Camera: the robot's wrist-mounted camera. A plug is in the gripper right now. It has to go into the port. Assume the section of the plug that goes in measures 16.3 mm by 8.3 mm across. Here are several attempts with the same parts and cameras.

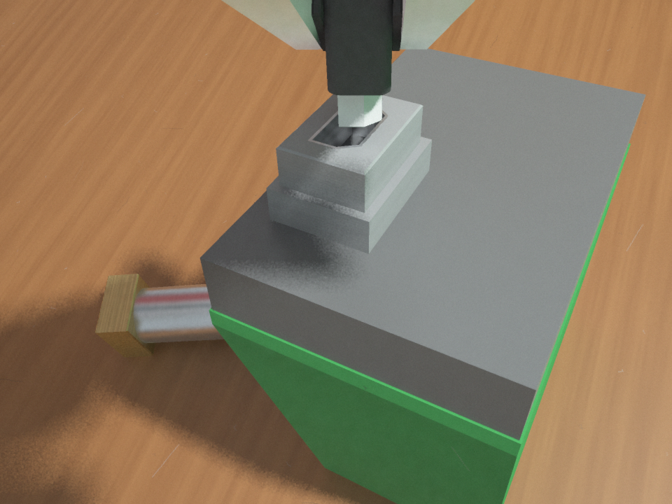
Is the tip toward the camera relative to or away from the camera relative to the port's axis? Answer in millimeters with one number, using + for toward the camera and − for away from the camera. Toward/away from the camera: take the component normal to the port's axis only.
-3.3
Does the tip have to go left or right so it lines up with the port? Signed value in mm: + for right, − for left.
-1.9

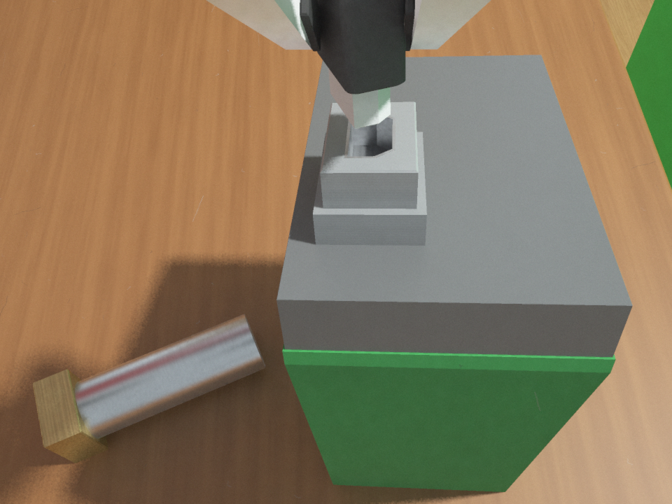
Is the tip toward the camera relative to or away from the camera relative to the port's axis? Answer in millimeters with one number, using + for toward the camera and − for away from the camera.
2.3
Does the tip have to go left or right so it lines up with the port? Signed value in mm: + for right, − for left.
1.9

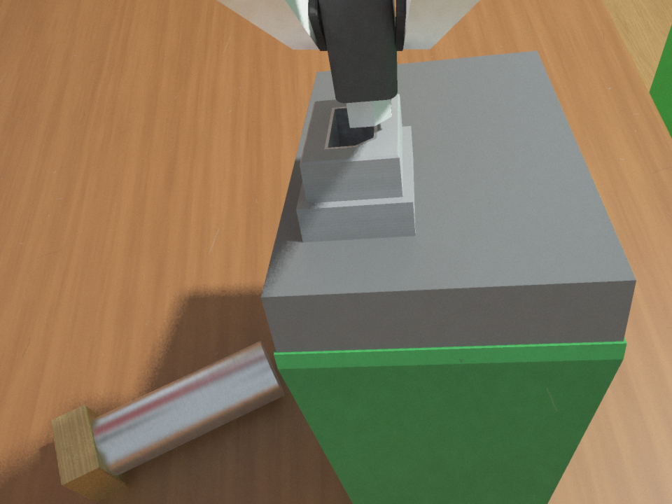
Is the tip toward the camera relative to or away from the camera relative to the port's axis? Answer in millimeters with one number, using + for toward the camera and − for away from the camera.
-1.7
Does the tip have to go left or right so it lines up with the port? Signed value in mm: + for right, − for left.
-4.4
